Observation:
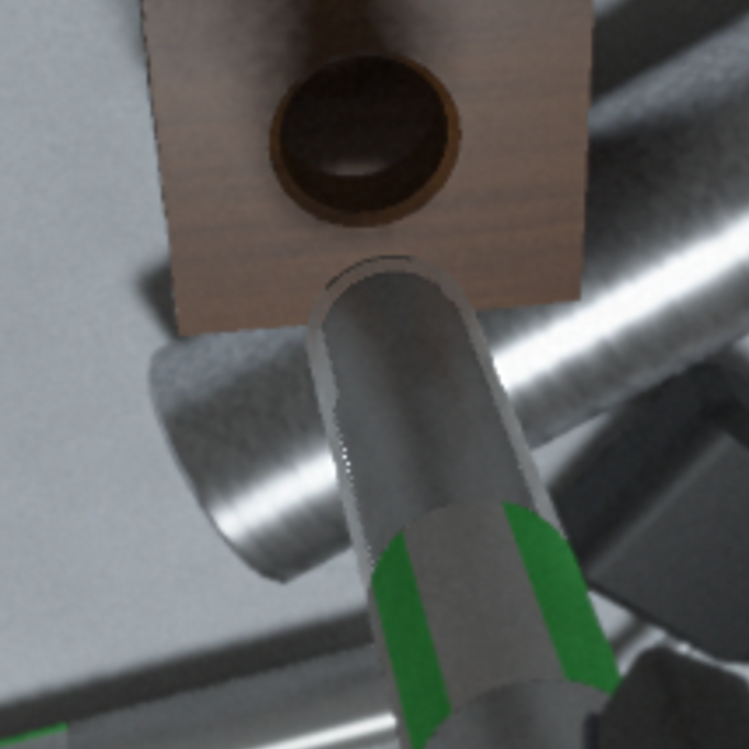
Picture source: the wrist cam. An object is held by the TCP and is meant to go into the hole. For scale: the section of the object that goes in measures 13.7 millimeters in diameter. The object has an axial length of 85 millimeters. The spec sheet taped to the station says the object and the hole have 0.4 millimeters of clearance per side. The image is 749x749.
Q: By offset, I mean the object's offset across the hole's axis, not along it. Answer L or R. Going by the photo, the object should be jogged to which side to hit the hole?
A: R

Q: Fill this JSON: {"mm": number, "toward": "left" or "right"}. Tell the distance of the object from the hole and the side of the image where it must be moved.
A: {"mm": 2.0, "toward": "right"}

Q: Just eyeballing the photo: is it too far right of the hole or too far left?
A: It's too far left.

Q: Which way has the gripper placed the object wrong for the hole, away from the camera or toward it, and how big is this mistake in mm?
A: Away from the camera, 6.4 mm.

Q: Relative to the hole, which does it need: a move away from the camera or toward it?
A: toward

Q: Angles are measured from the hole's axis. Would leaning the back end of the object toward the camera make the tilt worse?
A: Yes

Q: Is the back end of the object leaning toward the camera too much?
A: Yes
